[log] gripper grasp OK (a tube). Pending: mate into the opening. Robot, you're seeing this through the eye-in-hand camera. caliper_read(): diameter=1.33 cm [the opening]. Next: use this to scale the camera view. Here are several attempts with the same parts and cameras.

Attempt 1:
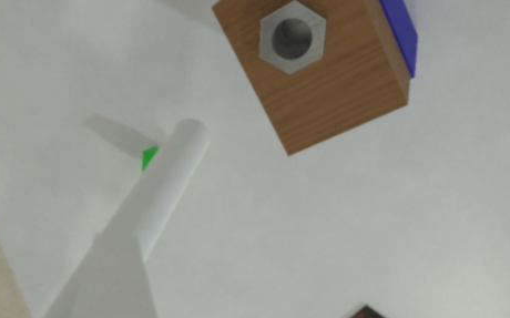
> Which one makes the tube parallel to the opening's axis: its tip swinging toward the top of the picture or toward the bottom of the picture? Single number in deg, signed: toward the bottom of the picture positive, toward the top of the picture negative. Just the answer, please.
-1
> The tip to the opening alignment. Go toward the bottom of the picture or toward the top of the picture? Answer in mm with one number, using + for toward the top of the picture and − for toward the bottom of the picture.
10.5
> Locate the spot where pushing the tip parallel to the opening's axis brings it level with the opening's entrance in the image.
[244, 65]

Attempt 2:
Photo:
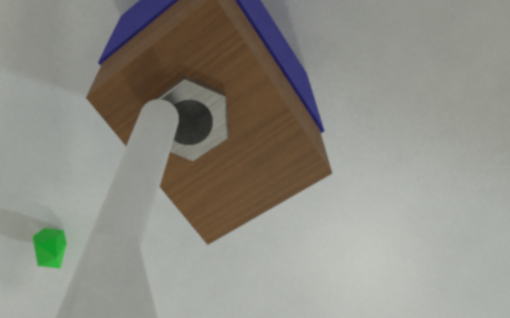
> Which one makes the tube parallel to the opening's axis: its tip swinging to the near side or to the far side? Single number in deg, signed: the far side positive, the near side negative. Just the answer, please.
2
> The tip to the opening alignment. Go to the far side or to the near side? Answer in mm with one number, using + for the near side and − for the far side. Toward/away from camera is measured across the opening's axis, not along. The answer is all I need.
-1.6
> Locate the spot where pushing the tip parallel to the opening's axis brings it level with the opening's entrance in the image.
[160, 113]

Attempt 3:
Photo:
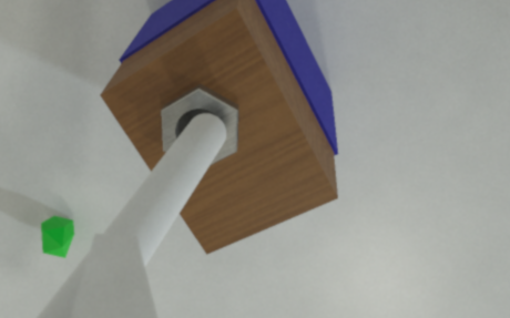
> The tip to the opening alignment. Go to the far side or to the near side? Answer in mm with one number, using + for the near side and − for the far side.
-2.0
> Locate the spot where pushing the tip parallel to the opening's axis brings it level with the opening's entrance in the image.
[208, 127]

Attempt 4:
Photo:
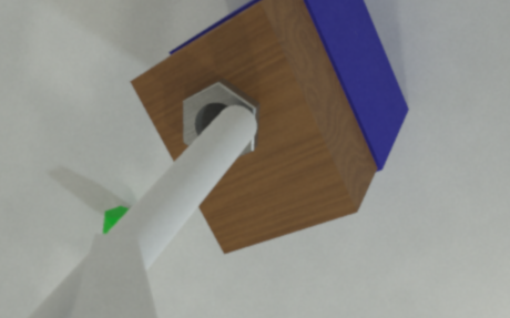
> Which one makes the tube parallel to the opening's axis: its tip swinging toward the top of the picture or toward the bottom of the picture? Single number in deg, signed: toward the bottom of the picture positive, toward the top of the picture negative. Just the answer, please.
3
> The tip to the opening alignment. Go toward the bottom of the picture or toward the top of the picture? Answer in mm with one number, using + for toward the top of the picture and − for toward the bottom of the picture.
-3.4
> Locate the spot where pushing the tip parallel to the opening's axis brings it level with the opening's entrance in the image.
[243, 119]

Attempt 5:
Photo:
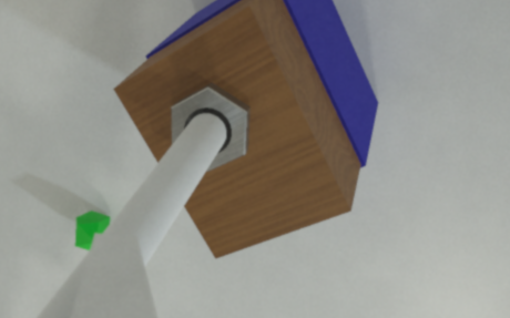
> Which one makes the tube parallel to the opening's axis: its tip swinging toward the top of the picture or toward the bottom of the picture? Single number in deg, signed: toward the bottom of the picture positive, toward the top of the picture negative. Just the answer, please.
0
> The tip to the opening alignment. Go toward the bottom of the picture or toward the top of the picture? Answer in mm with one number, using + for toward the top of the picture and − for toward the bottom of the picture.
0.0
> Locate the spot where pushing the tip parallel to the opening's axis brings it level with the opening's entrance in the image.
[207, 131]

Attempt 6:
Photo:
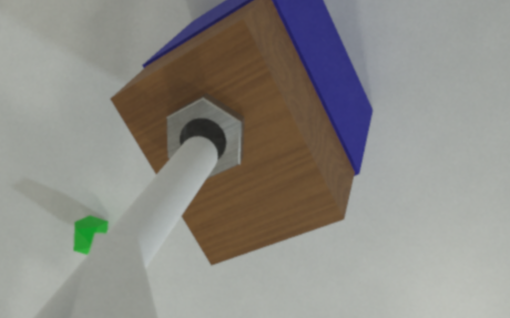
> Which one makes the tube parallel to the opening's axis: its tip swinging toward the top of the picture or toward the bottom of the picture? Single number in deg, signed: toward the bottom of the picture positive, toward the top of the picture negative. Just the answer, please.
-5
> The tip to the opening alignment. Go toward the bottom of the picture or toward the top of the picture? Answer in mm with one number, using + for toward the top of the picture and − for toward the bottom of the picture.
3.7
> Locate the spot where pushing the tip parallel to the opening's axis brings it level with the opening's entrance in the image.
[199, 153]

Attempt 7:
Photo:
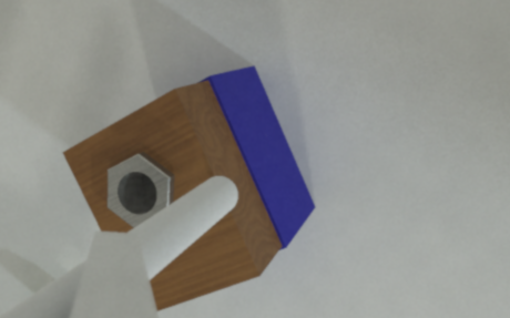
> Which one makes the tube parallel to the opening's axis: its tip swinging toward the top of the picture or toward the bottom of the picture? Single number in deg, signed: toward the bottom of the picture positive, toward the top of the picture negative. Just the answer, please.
0
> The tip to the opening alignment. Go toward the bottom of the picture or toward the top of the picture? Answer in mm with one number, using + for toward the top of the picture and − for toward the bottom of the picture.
-3.5
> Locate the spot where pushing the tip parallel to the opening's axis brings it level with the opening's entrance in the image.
[223, 191]

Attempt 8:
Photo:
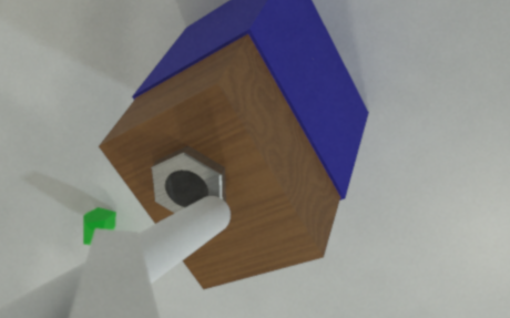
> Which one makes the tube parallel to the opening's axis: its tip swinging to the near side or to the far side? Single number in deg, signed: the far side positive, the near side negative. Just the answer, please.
-23
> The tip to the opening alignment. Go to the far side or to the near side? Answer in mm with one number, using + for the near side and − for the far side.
1.2
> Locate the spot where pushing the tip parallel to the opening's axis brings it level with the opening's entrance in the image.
[215, 208]
